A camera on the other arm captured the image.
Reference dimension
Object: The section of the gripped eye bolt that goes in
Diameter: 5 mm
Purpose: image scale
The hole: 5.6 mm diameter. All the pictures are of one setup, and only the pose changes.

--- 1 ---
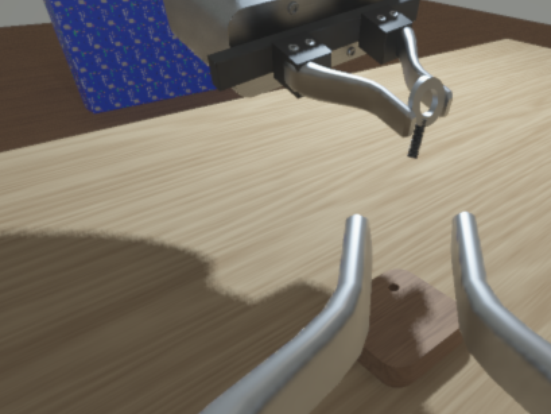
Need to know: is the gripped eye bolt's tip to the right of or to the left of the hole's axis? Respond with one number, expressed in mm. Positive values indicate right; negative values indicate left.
+6.2

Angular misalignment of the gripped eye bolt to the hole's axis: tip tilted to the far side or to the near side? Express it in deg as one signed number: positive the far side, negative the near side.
-14

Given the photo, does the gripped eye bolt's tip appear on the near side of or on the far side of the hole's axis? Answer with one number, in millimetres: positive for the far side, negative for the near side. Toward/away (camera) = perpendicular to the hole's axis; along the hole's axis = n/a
+6.9
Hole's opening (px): (393,287)
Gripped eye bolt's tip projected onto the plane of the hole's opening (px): (406,278)

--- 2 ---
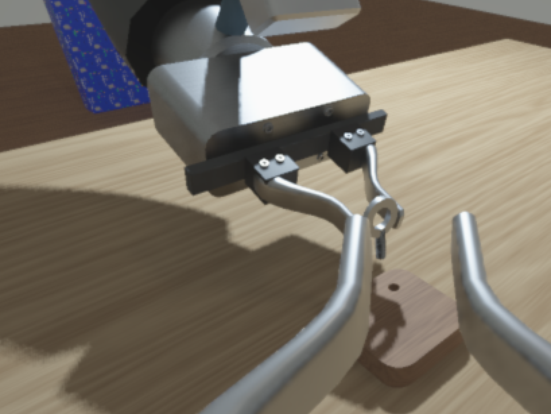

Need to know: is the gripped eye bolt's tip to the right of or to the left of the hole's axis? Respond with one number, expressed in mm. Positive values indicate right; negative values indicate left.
-6.6

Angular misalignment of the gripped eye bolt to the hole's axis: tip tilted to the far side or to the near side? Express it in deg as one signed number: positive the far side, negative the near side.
+1

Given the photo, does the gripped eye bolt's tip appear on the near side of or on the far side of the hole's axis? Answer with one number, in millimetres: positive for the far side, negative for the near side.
+3.6
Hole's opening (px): (393,287)
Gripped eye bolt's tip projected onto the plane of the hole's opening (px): (380,282)

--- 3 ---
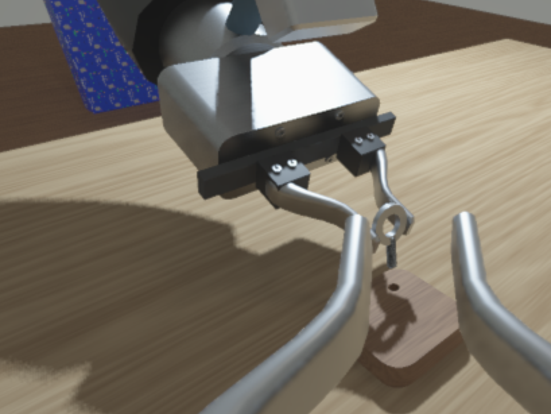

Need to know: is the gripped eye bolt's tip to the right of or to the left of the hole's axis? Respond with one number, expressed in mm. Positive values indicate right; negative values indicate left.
-1.0

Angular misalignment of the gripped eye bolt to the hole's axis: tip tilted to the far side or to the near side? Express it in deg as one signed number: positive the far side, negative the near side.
-4

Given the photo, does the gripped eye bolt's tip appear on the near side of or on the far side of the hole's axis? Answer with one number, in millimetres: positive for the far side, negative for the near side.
+1.3
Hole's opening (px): (393,287)
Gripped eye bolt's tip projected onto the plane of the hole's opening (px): (391,285)

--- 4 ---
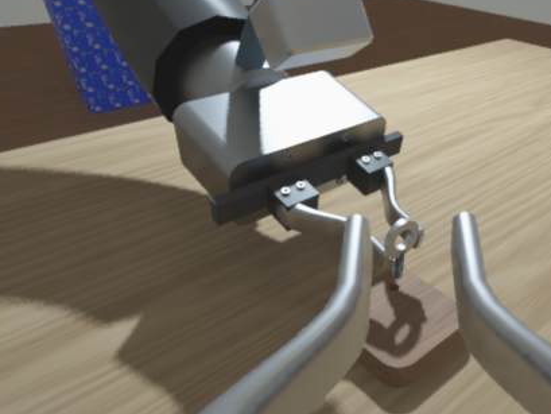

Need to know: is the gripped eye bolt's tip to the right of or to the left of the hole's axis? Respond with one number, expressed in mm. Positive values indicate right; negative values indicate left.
+1.3

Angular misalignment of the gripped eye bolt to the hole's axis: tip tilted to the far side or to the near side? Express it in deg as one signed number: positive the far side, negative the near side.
+2

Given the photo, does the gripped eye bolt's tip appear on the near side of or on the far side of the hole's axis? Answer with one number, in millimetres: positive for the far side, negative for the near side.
-1.2
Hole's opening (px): (393,287)
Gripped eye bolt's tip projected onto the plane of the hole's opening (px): (396,288)

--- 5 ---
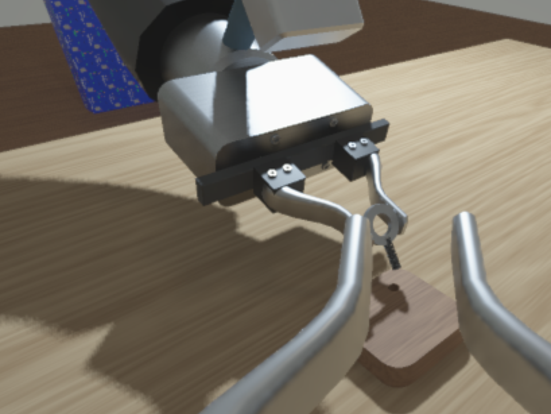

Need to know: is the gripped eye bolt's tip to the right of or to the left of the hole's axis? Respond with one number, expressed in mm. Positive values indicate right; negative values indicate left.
+1.3

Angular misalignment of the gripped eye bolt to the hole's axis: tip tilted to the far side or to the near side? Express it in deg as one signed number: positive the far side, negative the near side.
-20

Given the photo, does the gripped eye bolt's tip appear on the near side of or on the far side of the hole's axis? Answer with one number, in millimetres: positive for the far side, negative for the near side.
+0.8
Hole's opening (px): (393,287)
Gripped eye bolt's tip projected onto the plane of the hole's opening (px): (396,286)

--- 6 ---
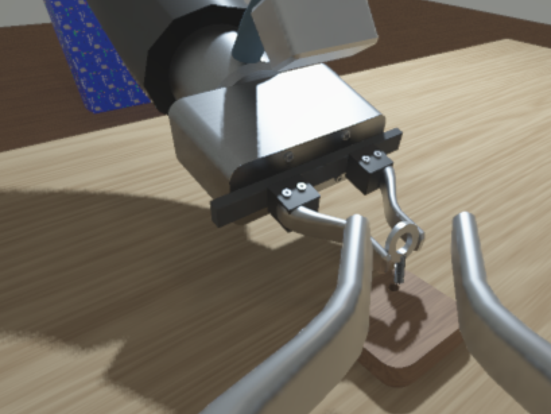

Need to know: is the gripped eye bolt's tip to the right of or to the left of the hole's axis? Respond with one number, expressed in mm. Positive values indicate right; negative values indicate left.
+2.5

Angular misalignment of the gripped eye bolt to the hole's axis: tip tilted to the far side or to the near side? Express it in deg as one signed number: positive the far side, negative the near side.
-2

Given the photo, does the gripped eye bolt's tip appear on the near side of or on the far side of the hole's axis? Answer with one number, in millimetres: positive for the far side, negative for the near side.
-2.6
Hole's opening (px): (393,287)
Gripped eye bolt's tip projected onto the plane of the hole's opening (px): (398,290)

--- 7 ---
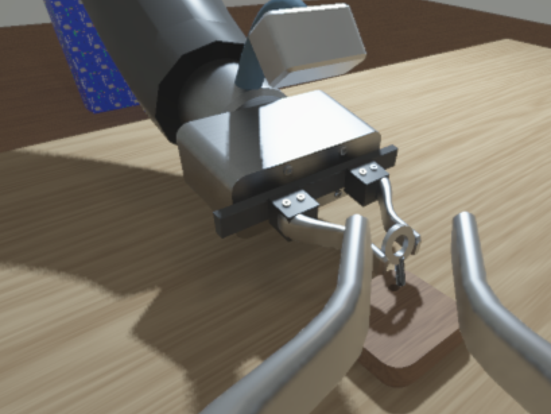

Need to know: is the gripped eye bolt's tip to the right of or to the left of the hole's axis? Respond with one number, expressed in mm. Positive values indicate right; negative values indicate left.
+3.5

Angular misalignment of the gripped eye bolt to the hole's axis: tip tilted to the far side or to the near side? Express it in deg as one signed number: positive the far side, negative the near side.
-4

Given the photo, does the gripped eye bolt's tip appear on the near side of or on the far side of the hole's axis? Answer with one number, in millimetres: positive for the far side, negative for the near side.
+0.7
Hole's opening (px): (393,287)
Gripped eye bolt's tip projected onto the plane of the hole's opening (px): (400,286)

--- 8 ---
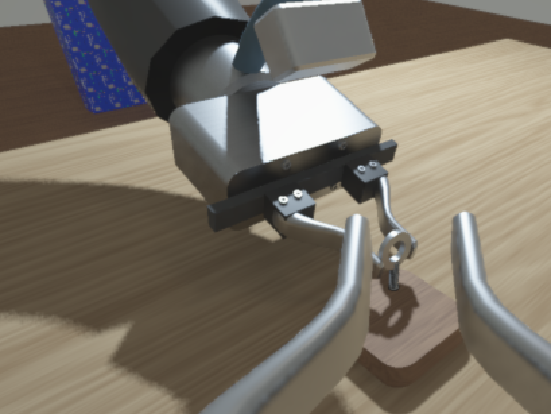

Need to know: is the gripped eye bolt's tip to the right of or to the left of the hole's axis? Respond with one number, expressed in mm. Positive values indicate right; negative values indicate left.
0.0

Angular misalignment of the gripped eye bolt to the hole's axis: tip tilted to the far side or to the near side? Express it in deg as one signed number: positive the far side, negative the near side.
0

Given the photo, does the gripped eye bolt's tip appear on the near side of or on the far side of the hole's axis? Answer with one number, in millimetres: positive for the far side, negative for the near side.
0.0
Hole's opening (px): (393,287)
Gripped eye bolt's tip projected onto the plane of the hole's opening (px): (393,287)
